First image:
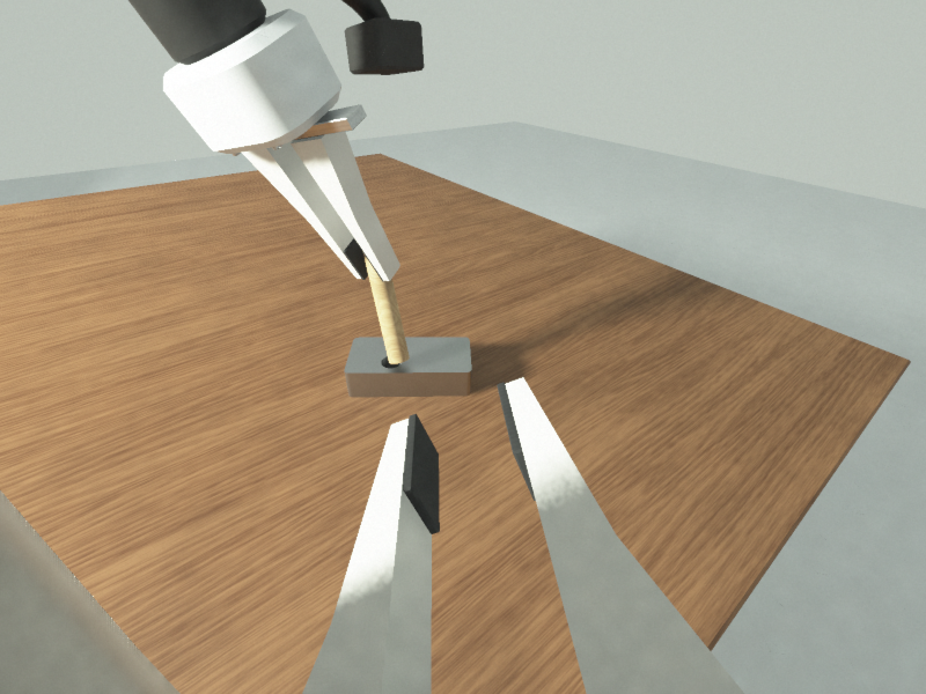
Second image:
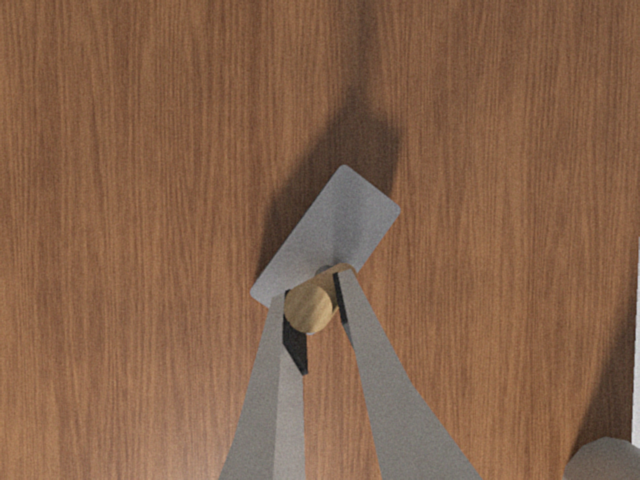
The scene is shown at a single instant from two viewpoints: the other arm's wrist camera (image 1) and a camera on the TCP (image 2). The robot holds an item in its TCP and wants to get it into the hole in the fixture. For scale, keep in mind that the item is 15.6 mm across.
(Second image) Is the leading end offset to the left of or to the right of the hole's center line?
Right
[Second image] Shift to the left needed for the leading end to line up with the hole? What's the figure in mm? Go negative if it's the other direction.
9
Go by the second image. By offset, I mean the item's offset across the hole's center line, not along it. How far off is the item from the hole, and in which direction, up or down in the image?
2 mm up
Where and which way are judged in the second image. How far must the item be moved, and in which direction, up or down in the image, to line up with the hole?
2 mm down
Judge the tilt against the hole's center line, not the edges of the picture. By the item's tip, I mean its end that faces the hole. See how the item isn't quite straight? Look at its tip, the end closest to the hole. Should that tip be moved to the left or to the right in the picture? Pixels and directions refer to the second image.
Left
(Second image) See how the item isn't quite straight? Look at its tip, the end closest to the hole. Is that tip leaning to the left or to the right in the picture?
Right
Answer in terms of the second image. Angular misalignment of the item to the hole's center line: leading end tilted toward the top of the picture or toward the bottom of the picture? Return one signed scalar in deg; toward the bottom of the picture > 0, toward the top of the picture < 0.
1.9
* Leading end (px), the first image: [399, 359]
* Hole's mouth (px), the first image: [391, 361]
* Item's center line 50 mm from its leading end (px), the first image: [384, 295]
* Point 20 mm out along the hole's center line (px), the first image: [389, 340]
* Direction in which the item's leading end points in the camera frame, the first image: [0.16, 0.93, 0.32]
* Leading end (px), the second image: [343, 276]
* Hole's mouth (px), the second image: [327, 278]
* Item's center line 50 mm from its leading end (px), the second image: [328, 289]
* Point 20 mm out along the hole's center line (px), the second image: [332, 284]
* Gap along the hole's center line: 7 mm
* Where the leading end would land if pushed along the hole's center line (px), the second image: [341, 274]
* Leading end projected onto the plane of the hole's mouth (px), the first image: [399, 366]
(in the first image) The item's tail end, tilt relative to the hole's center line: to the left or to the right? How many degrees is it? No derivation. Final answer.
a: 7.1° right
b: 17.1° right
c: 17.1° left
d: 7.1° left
d
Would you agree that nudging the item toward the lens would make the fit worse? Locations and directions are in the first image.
Yes
